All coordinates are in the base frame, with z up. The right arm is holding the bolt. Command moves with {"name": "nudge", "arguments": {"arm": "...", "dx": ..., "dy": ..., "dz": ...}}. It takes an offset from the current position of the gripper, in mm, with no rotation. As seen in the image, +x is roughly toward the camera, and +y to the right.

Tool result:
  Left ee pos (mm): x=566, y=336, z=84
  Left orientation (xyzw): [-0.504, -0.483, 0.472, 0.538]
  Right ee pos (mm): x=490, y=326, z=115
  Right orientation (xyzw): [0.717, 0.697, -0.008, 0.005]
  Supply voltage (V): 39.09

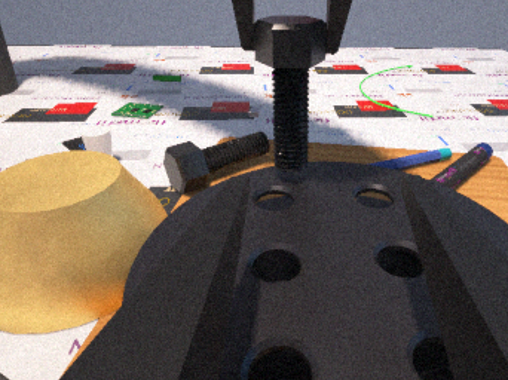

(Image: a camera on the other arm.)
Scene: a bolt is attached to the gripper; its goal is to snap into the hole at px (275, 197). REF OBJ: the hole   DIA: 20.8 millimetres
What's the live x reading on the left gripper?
566 mm
